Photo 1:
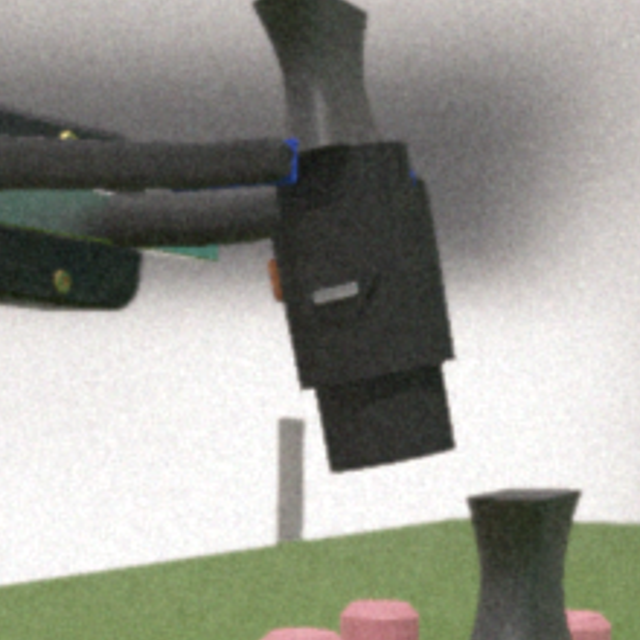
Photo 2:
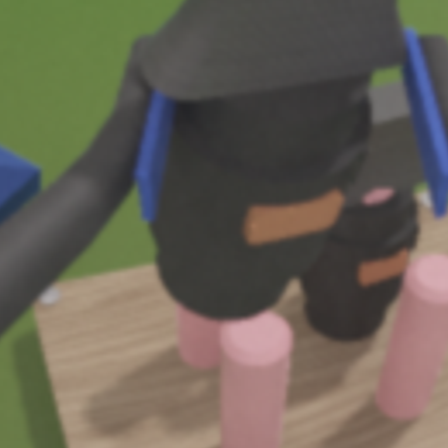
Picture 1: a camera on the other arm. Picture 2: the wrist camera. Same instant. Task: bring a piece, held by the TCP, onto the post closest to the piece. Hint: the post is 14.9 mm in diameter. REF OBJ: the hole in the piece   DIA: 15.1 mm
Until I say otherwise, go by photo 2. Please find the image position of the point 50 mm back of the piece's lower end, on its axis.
(273, 83)
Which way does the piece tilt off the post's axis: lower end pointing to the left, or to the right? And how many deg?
left, 8°
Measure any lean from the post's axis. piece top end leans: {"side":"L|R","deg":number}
{"side":"R","deg":8}
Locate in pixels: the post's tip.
(256, 332)
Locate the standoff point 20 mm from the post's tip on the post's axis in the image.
(258, 274)
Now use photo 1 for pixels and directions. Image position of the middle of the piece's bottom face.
(393, 461)
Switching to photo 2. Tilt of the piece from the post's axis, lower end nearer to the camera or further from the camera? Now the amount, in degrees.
further, 9°
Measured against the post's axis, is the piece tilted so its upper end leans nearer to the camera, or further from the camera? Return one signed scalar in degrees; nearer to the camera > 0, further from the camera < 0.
9
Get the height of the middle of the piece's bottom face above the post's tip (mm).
26.5 mm
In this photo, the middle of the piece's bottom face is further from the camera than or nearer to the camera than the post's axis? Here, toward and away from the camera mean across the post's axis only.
nearer
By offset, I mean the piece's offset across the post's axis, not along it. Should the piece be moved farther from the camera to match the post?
Yes
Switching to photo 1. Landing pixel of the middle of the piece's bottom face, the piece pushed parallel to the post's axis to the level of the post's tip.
(389, 599)
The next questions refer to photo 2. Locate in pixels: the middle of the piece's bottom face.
(223, 264)
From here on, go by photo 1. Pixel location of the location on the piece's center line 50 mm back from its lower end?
(345, 194)
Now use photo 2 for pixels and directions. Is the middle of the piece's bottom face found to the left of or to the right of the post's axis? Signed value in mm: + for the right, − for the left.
-6.6
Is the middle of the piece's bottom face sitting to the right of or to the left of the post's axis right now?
left
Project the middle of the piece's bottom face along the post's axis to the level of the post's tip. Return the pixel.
(223, 342)
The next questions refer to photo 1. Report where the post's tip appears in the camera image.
(380, 603)
